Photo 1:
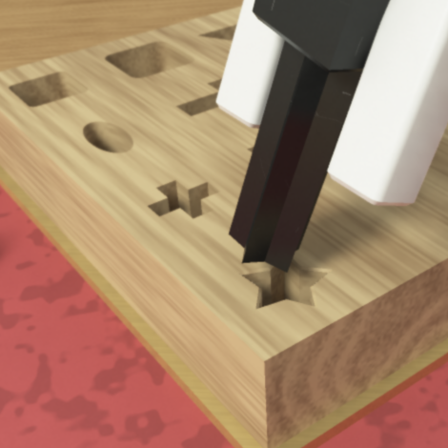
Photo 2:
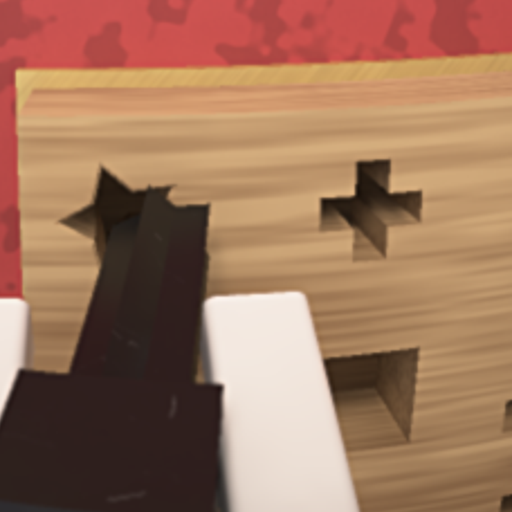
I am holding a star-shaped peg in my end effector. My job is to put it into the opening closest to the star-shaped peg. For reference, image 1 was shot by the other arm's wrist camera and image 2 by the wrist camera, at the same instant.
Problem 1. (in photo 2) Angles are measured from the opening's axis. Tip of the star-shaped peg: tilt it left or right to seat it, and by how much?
Left by 11°
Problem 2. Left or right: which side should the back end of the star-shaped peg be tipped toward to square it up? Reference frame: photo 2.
Right
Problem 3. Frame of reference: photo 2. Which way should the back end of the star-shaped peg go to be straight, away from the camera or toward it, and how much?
Toward the camera, 13 degrees.
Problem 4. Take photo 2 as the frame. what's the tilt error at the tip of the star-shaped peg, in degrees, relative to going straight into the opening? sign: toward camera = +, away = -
+13°
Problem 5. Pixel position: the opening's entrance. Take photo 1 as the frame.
[285, 280]
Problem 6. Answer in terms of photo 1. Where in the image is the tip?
[264, 248]
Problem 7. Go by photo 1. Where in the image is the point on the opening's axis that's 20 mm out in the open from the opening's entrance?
[284, 202]
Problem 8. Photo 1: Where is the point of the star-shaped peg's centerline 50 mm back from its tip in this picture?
[340, 21]
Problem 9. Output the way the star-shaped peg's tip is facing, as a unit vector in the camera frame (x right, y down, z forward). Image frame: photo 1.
[-0.28, 0.74, 0.62]
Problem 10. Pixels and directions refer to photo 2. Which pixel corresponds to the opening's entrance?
[121, 223]
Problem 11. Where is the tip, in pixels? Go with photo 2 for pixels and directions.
[166, 228]
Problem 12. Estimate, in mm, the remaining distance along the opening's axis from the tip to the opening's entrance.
4.8 mm
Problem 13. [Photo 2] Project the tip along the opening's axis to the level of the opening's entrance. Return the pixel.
[164, 219]
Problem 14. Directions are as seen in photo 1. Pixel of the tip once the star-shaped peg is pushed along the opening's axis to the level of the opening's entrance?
[264, 266]
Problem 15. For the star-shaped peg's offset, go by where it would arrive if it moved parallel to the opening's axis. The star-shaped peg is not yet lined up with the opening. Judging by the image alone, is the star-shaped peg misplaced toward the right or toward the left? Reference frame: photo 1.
Toward the left
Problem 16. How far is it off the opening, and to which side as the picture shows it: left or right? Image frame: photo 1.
4.5 mm to the left
